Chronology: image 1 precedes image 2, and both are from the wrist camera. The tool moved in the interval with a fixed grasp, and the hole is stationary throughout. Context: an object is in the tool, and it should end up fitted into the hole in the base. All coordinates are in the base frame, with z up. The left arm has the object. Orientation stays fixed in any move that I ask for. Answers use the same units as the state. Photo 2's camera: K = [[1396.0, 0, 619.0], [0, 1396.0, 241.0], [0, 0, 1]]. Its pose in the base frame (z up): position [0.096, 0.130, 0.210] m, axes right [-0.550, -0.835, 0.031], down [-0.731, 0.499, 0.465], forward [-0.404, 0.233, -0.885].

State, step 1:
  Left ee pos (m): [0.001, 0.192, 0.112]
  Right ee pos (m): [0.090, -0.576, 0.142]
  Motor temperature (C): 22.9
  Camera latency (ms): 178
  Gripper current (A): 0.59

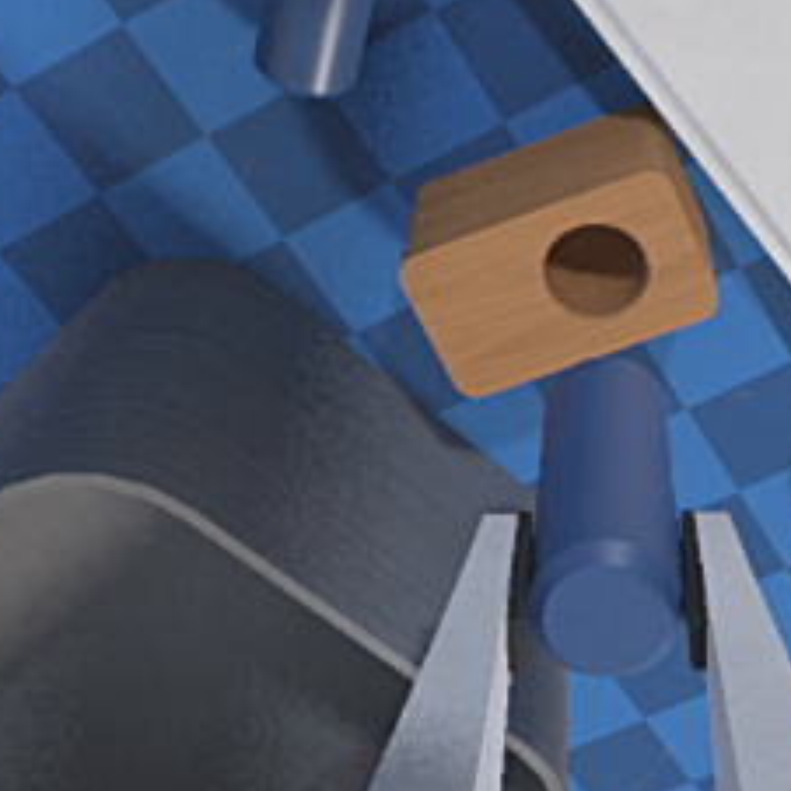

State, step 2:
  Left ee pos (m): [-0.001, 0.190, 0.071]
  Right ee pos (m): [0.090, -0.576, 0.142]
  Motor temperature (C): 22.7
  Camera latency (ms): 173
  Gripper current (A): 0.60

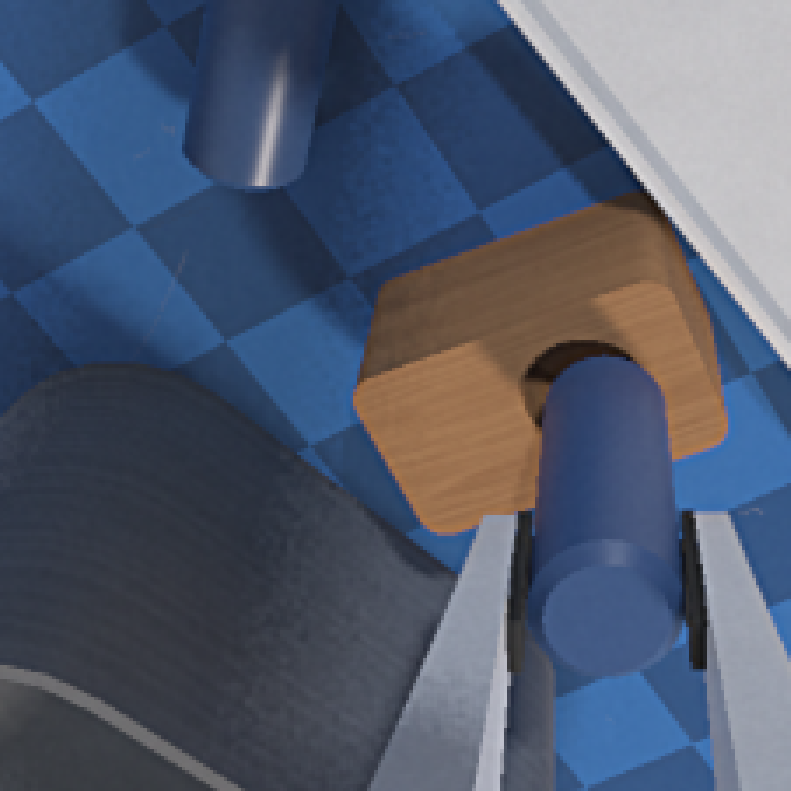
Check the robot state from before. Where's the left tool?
[-0.001, 0.190, 0.071]
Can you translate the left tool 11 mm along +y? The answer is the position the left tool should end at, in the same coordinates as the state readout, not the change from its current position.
[-0.001, 0.201, 0.071]
